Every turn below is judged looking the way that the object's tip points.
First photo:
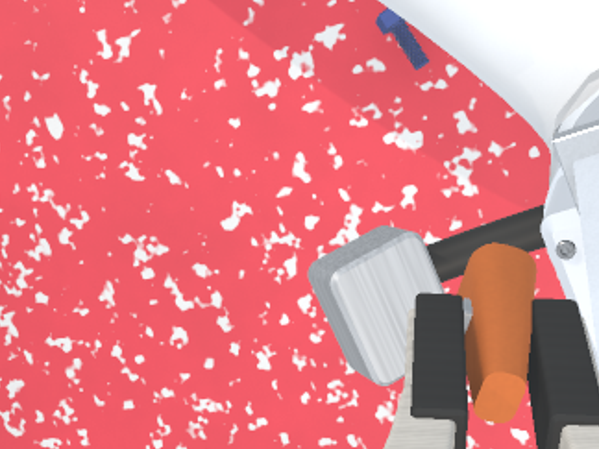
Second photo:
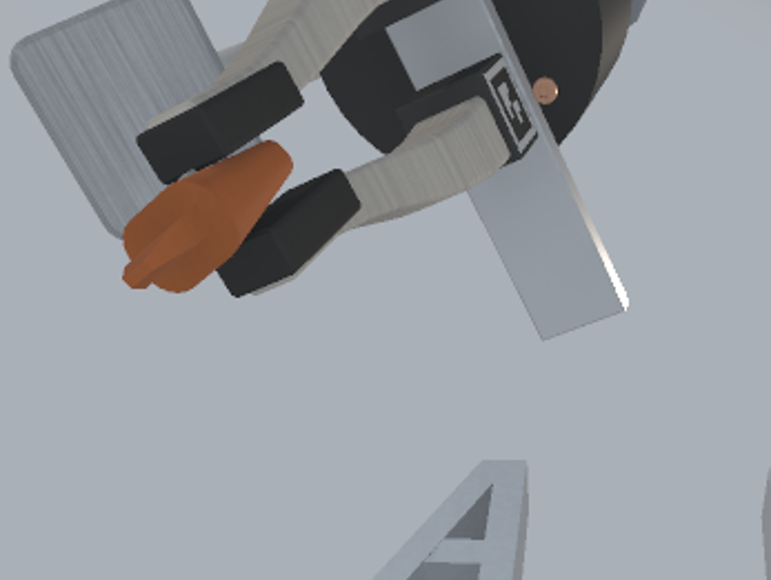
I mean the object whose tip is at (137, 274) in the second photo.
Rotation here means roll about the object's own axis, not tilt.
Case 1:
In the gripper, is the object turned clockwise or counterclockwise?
Clockwise
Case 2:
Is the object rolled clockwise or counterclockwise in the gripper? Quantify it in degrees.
Clockwise, 13 deg
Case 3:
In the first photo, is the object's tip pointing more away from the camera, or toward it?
Away
